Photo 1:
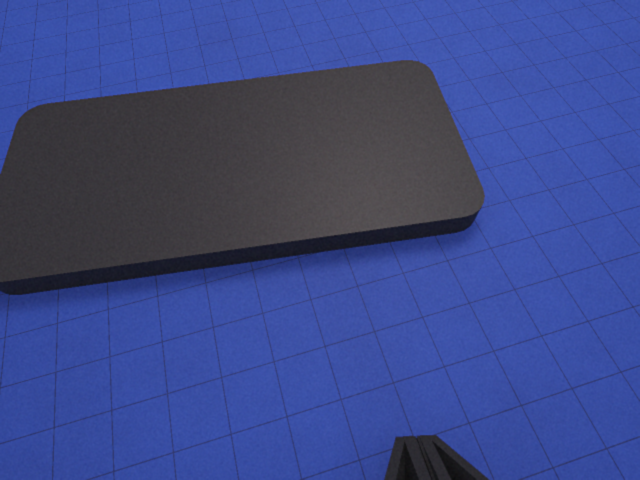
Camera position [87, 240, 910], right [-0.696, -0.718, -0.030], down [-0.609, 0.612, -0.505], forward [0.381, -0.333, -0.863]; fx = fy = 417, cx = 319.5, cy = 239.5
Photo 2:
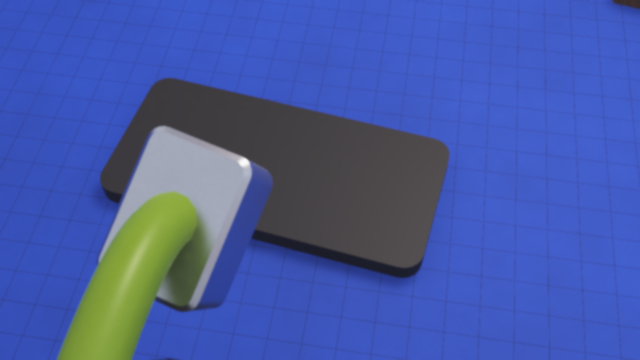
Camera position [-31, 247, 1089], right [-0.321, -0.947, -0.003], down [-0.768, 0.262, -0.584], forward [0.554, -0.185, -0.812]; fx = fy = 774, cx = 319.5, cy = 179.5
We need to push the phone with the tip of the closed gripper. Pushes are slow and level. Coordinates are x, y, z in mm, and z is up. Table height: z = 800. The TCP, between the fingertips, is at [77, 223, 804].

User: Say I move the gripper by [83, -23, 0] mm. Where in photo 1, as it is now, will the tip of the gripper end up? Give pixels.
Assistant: [257, 191]

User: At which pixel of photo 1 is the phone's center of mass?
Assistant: [235, 162]

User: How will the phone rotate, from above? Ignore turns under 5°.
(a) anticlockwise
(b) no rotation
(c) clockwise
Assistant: b

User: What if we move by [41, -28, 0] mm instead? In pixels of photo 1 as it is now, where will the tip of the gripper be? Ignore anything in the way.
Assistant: [366, 264]

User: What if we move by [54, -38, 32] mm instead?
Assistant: [360, 141]
